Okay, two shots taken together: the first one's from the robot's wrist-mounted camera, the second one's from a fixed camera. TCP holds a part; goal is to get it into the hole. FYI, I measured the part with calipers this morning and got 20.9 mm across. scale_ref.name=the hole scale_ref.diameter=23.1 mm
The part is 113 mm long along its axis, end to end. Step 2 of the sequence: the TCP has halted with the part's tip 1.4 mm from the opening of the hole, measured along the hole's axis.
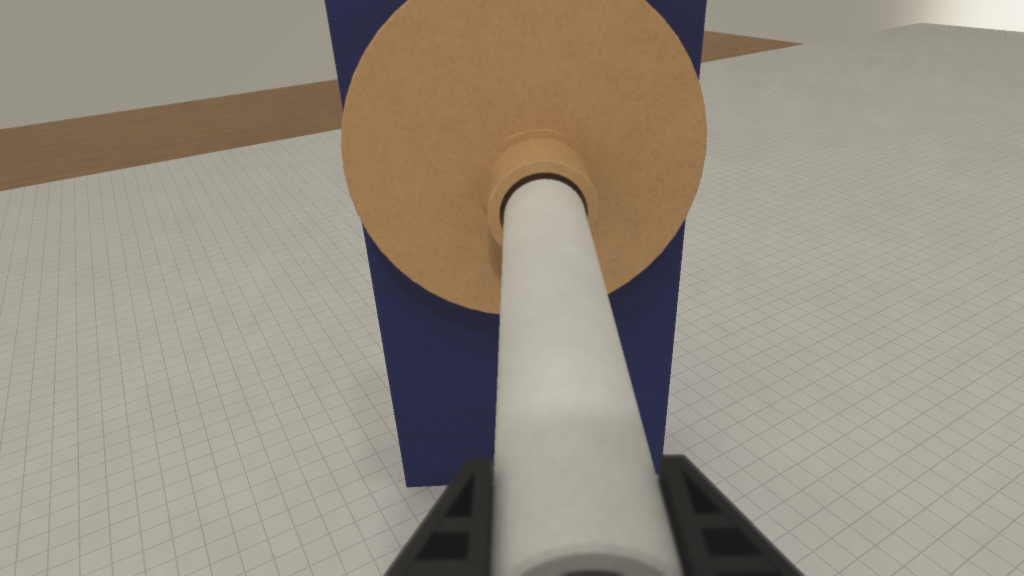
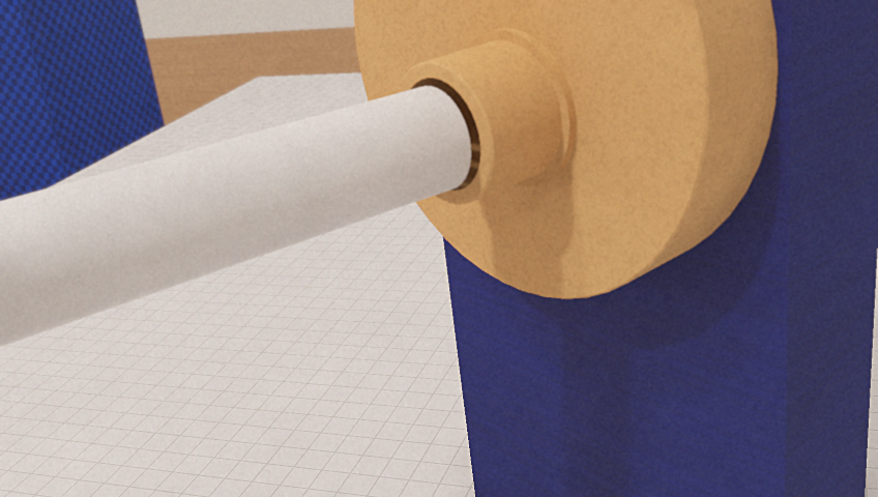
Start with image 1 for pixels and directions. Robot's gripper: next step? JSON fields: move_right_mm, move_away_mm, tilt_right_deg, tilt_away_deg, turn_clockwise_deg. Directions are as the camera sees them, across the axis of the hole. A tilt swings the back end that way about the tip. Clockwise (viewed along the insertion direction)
{"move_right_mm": -0.1, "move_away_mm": -0.4, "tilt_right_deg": 1, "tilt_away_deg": 2, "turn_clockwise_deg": 0}
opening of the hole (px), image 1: (543, 214)
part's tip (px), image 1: (544, 218)
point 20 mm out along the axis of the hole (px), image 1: (549, 248)
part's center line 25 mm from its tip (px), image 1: (549, 259)
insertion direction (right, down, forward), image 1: [-0.03, -0.49, 0.87]
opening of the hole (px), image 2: (440, 134)
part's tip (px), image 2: (436, 138)
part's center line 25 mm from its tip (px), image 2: (331, 171)
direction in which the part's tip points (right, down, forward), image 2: [0.78, -0.30, 0.55]
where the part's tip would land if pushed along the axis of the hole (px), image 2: (441, 136)
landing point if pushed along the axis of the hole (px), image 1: (544, 216)

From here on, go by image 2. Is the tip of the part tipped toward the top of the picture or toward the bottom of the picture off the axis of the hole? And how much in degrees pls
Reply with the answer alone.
2° down

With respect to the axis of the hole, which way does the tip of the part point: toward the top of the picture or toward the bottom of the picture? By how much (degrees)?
2° down

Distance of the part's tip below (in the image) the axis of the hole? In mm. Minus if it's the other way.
0.4

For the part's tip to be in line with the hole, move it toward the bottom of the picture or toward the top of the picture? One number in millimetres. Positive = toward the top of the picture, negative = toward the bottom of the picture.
0.4
